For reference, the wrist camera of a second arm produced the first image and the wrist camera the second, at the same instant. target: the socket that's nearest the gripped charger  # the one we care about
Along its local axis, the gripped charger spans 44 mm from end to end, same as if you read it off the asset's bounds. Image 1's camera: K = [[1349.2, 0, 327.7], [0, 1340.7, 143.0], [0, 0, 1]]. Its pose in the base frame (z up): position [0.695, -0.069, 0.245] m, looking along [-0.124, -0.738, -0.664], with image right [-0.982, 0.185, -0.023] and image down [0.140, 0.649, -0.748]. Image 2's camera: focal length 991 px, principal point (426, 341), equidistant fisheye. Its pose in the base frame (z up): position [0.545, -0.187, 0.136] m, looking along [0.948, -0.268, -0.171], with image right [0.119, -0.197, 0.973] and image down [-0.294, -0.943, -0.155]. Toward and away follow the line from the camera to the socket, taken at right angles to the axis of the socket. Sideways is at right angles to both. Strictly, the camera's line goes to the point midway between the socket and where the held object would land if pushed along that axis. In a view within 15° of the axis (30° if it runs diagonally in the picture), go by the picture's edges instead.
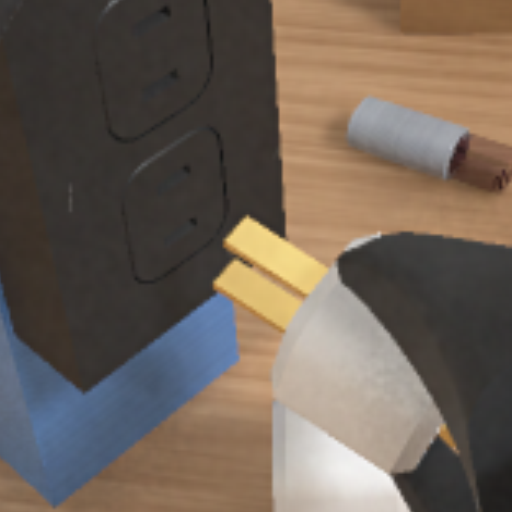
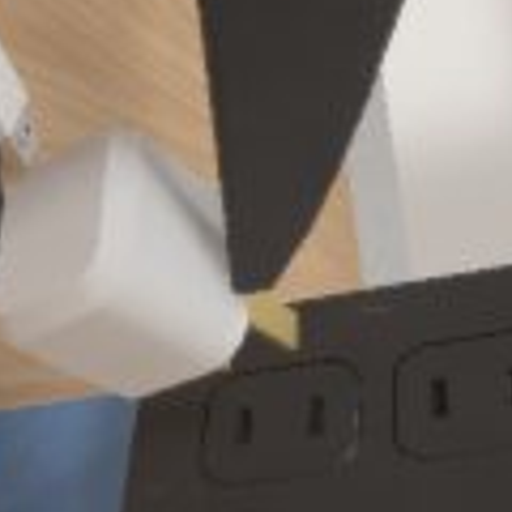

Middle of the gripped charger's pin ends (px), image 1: (227, 251)
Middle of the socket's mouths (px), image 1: (177, 206)
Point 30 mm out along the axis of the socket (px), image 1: (301, 292)
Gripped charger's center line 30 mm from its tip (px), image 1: (381, 351)
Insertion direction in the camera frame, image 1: [-0.73, -0.44, 0.52]
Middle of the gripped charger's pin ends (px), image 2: (260, 345)
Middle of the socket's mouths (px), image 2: (278, 421)
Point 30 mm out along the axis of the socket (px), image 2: (207, 310)
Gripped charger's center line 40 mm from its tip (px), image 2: (72, 237)
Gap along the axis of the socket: 16.4 mm
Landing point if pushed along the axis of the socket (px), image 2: (295, 402)
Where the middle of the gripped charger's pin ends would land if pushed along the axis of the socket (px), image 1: (161, 205)
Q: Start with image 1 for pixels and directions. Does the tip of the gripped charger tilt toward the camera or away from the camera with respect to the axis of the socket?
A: Toward
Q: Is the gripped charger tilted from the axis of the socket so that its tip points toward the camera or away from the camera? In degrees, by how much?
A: Toward, 20°
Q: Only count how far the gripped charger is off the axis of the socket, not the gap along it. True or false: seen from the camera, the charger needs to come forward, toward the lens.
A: False
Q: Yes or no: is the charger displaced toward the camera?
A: Yes
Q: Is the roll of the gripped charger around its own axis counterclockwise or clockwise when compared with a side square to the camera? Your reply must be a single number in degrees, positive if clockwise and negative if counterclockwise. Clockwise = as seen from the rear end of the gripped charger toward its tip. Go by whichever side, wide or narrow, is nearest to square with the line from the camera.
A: 32
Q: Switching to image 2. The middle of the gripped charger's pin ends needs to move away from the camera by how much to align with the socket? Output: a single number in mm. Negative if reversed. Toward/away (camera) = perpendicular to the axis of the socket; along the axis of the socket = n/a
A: -1.5
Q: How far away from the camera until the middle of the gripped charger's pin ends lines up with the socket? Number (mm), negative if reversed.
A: -1.5
